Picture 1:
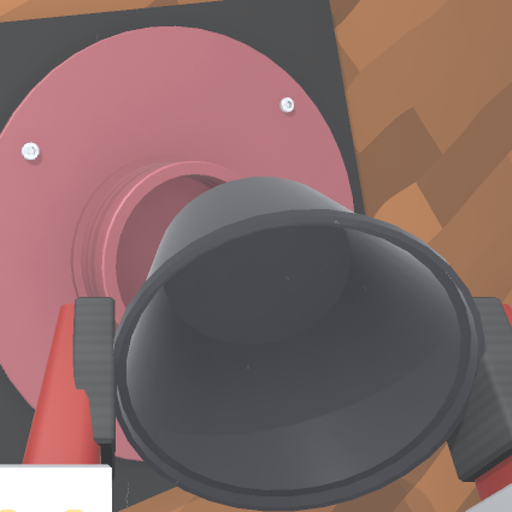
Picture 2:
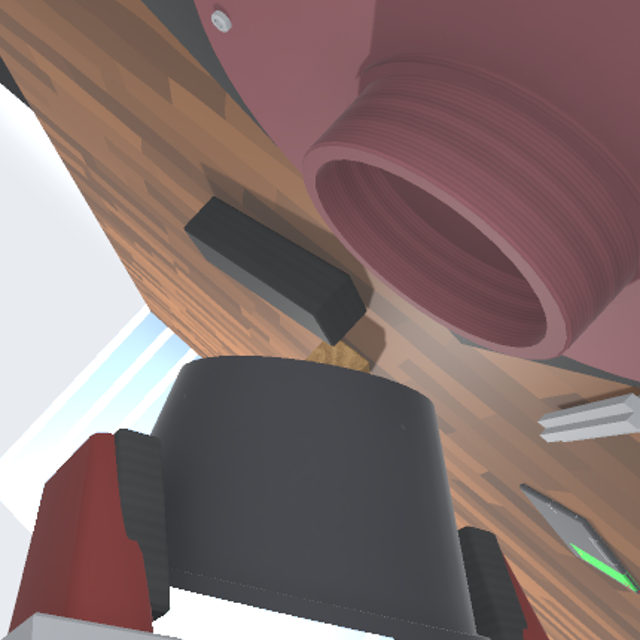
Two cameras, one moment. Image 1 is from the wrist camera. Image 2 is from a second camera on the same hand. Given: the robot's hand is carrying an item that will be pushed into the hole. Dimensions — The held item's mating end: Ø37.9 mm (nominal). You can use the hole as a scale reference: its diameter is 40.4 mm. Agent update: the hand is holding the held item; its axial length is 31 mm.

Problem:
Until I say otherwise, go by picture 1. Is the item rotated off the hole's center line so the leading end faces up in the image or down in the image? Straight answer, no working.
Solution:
up

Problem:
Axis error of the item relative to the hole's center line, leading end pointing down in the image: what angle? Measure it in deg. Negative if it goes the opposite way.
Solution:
-30

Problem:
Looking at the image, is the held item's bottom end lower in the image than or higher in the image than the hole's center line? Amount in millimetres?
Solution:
higher, 1.6 mm

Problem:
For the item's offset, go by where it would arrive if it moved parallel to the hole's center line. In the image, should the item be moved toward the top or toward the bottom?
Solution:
Bottom

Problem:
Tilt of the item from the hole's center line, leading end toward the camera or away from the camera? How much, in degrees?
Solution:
away, 17 deg

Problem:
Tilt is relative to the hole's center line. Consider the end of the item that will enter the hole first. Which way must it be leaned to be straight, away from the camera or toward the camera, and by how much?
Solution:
Toward the camera, 17°

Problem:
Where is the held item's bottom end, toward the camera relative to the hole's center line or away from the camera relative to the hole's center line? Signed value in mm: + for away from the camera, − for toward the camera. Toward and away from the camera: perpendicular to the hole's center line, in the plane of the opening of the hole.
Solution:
-3.3

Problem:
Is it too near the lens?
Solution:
Yes
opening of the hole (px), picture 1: (196, 261)
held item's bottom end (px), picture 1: (254, 265)
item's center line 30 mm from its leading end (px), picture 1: (293, 374)
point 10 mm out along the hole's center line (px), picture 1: (219, 266)
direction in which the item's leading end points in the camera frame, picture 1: [0.00, -0.39, 0.92]
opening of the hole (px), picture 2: (420, 255)
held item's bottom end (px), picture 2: (301, 393)
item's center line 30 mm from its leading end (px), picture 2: (273, 596)
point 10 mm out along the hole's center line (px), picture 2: (375, 304)
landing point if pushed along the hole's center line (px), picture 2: (420, 265)
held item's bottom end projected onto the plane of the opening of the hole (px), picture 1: (185, 252)

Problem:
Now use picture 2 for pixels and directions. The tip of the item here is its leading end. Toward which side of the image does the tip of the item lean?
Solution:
Left

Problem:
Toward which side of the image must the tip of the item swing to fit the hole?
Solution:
Right
